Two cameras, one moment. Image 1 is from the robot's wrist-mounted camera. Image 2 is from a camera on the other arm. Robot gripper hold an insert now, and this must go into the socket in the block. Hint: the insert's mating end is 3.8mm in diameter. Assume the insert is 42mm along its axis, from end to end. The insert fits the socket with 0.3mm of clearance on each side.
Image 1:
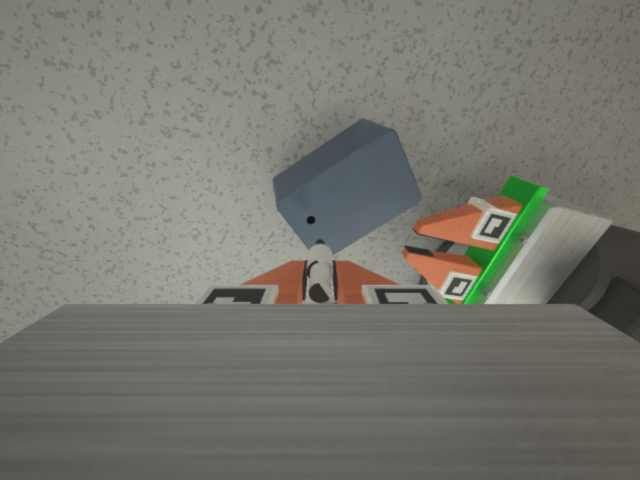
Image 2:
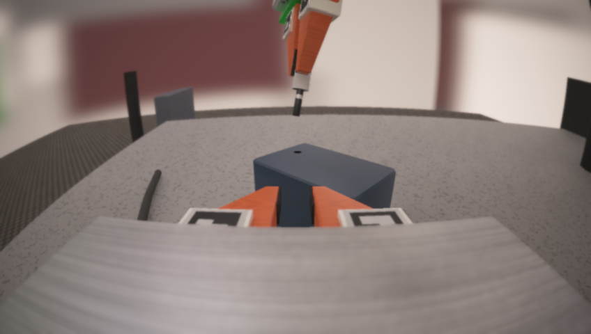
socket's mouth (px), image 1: (311, 220)
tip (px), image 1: (319, 243)
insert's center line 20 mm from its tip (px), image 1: (319, 261)
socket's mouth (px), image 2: (297, 152)
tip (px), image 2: (296, 116)
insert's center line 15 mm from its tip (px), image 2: (300, 88)
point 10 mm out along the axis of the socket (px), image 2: (297, 134)
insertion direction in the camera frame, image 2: [0.00, 0.93, 0.38]
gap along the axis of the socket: 20 mm
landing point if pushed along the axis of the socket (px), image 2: (296, 152)
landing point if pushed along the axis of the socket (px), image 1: (311, 222)
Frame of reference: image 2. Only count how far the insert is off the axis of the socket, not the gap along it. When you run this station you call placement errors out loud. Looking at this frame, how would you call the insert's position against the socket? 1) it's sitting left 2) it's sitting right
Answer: 1
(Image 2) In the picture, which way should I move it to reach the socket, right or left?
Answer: right
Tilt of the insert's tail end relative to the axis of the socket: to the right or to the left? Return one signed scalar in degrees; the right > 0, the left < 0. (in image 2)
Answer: 9
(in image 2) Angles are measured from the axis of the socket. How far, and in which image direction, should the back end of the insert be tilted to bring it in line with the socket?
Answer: 9° to the left
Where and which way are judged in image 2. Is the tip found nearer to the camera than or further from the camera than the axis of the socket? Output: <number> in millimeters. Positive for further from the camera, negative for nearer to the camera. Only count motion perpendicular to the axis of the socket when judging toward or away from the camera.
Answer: -1
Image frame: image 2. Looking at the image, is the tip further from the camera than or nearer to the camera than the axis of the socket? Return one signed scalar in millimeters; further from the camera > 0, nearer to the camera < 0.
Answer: -1
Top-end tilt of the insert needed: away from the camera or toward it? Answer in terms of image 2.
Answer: The top end needs tilting 14° toward the camera.
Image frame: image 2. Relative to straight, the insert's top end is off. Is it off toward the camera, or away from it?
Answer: away
